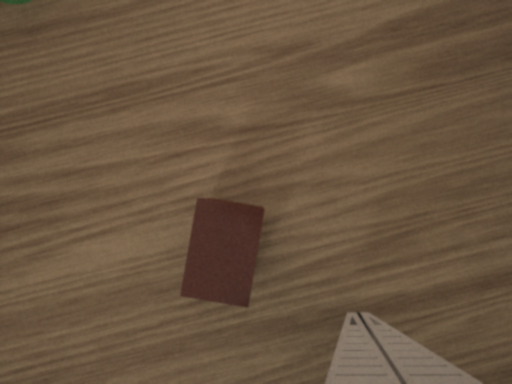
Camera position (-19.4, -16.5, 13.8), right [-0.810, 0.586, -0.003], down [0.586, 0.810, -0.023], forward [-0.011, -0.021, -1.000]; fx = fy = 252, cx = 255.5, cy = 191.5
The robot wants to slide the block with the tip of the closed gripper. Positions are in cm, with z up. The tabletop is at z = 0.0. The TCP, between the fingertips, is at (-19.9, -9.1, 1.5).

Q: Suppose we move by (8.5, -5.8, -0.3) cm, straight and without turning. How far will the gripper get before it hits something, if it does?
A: All the way

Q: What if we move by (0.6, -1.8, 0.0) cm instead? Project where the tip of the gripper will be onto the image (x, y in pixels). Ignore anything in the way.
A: (324, 295)

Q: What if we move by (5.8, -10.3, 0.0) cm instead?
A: (134, 215)

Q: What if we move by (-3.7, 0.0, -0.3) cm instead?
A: (415, 271)

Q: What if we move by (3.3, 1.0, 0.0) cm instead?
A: (312, 376)
